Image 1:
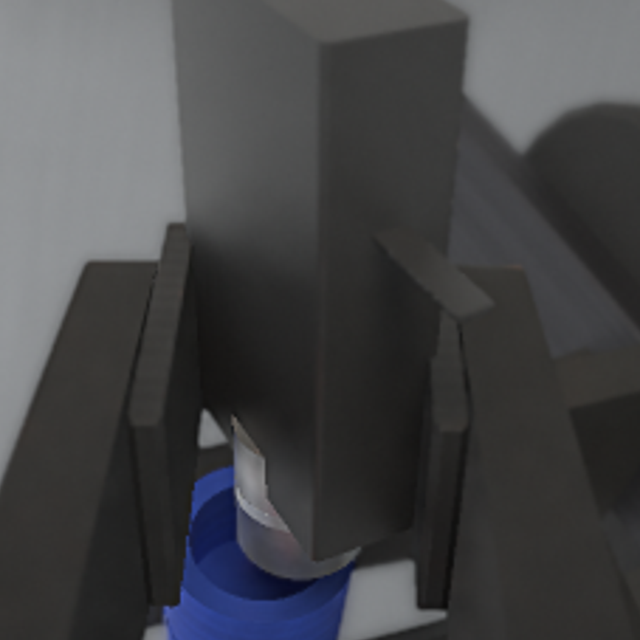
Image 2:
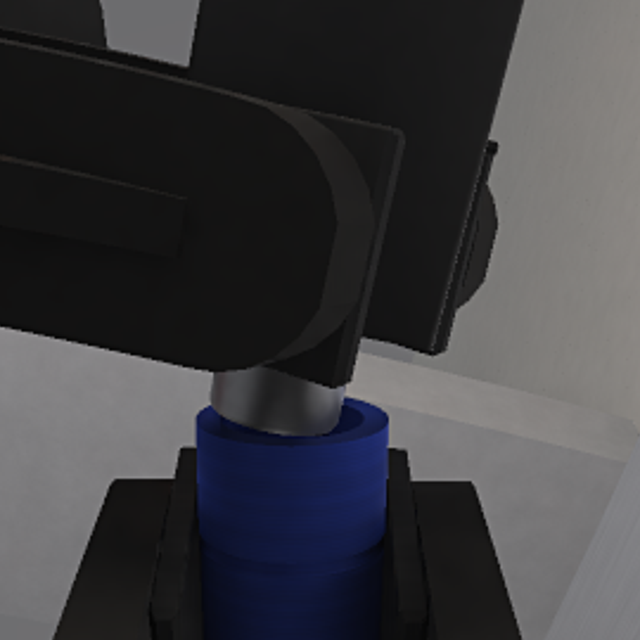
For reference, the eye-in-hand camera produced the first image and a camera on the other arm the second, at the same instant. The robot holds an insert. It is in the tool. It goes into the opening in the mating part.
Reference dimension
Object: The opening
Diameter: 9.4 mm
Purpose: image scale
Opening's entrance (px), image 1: [261, 539]
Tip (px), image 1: [301, 535]
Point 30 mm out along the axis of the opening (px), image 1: [295, 174]
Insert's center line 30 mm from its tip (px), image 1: [304, 104]
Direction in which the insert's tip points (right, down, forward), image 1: [0.00, 0.78, 0.63]
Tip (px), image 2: [272, 413]
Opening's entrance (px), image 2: [292, 416]
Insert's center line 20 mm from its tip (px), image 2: [338, 96]
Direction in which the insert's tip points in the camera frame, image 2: [-0.20, 0.88, 0.44]
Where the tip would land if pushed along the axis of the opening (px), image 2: [273, 426]
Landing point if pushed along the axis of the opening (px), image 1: [300, 542]
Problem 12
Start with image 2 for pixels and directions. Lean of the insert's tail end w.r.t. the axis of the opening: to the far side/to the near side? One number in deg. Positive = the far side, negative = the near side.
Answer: -1
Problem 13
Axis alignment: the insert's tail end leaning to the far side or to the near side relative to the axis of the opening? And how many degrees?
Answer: Near side, 1°
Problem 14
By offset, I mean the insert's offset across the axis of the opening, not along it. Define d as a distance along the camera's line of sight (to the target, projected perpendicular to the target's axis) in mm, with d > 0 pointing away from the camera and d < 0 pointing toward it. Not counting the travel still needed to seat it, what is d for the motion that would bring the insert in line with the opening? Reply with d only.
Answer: 2.2
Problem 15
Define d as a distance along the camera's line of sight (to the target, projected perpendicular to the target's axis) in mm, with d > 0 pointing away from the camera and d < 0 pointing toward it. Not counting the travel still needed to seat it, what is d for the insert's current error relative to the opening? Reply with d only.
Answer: -2.2
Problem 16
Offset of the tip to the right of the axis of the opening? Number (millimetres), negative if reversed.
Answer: -1.2
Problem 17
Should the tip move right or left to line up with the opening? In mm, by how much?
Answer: Right, 1.2 mm
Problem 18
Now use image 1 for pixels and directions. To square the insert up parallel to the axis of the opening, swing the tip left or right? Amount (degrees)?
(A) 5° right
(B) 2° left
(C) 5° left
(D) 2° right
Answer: C
